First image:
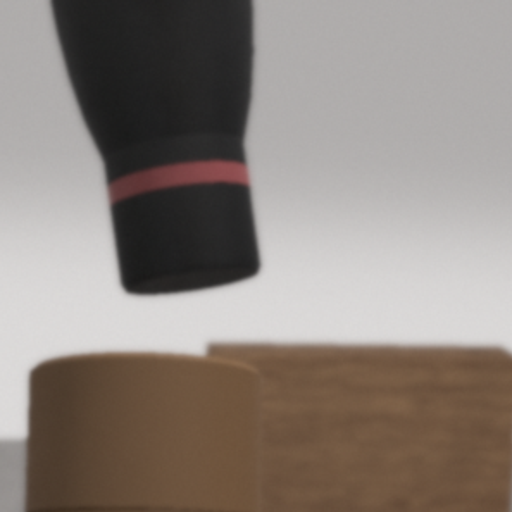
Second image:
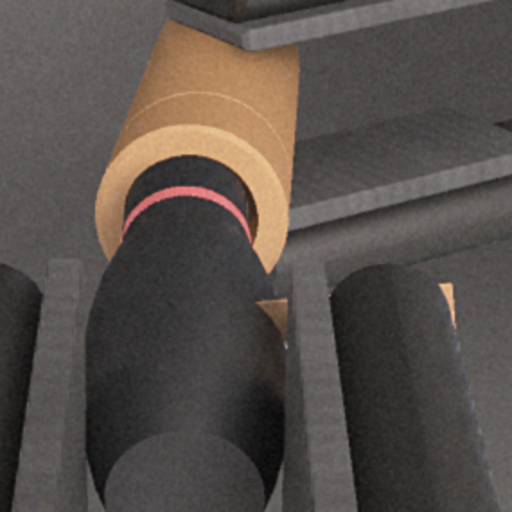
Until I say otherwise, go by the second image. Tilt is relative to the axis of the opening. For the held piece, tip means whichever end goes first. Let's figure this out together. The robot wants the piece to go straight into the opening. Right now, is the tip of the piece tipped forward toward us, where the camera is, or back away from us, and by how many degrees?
Forward toward us, 8 degrees.
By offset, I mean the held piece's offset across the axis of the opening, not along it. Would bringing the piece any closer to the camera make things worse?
Yes
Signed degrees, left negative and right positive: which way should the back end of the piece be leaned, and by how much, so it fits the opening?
-6°
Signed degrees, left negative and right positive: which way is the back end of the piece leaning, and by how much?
+6°
